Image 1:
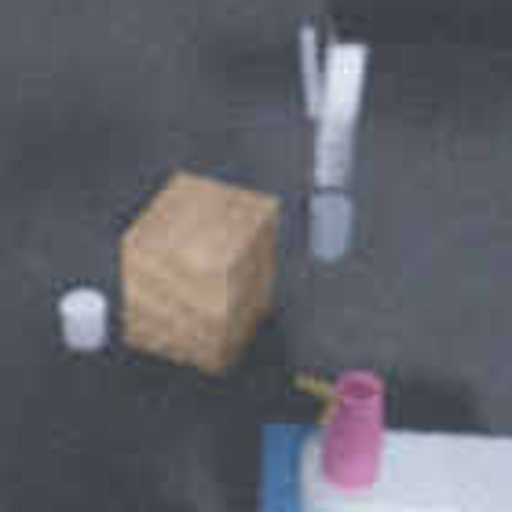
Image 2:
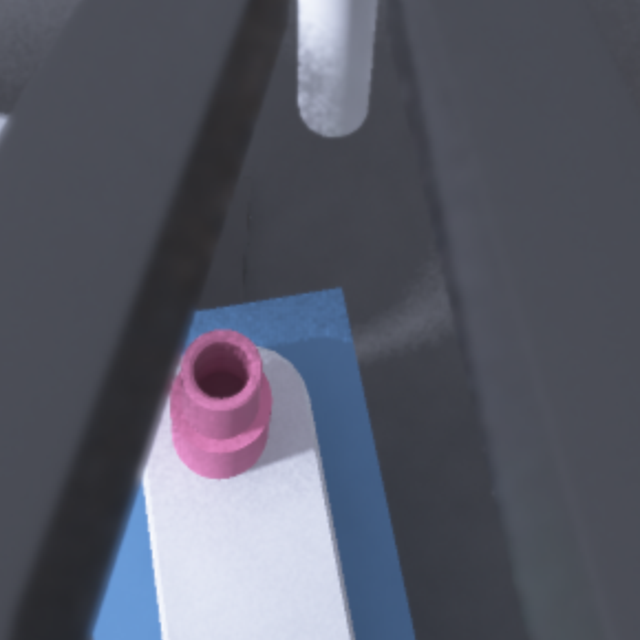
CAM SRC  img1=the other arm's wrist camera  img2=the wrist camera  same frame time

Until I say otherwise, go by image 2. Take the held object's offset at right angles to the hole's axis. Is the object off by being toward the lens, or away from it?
Away from the lens, 15.6 mm.

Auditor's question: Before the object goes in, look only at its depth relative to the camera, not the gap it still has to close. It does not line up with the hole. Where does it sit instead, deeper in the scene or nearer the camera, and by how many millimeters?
Deeper in the scene, 15.6 mm

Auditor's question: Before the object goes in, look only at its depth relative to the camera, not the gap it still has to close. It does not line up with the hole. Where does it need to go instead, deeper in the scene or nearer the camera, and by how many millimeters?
Nearer the camera, 15.6 mm

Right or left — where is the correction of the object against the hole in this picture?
Left

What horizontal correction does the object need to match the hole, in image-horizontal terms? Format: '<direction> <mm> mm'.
left 11.4 mm

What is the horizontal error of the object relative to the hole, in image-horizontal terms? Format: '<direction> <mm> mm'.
right 11.4 mm

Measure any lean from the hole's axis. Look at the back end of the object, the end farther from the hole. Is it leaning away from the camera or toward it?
Toward it

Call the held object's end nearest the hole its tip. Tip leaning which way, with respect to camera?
Away from the camera.

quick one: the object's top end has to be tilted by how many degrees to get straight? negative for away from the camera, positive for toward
-2°

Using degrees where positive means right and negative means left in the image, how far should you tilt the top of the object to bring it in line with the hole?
3°

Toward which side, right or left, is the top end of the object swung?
left
